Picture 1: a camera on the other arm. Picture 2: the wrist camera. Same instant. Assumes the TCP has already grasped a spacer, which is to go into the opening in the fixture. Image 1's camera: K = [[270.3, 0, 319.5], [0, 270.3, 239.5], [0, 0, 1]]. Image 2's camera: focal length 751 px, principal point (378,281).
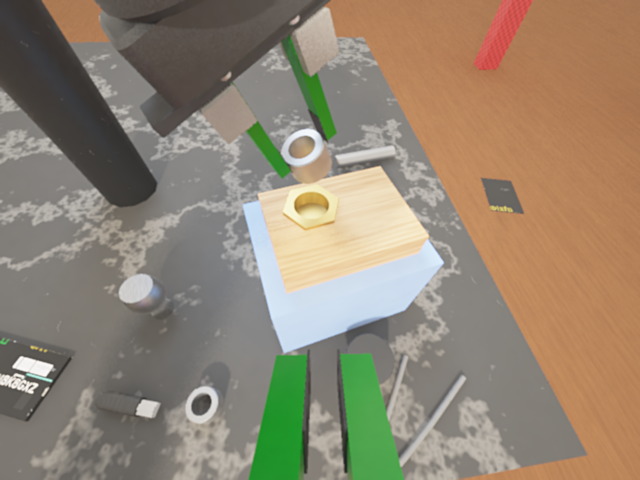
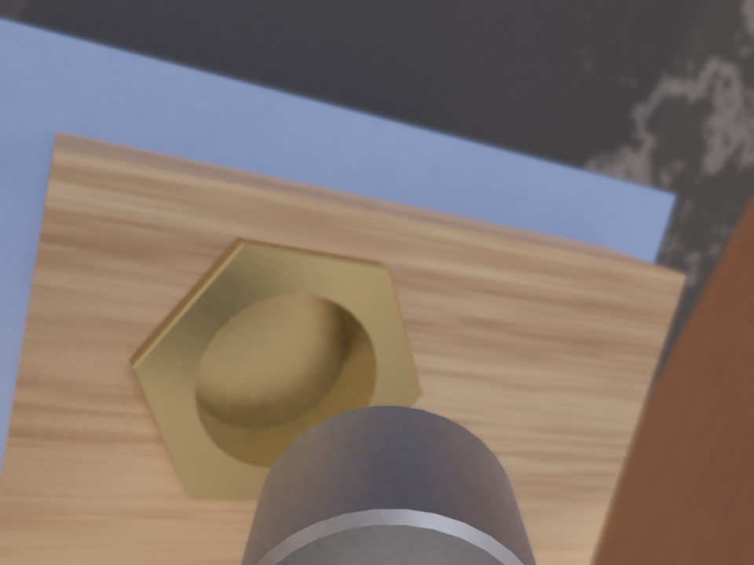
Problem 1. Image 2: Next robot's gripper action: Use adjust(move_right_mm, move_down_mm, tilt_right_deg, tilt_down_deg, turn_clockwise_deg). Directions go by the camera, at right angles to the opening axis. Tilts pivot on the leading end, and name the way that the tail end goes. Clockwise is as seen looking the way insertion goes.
adjust(-0.1, 0.0, 22, 1, 0)
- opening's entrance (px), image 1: (311,204)
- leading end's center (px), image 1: (311,166)
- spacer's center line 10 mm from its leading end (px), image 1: (306,156)
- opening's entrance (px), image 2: (289,383)
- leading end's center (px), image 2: (387,524)
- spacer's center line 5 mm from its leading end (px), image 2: (387,552)
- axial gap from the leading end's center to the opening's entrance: 3.98 cm
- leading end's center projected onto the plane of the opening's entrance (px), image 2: (290,383)
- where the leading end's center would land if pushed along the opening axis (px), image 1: (311,204)
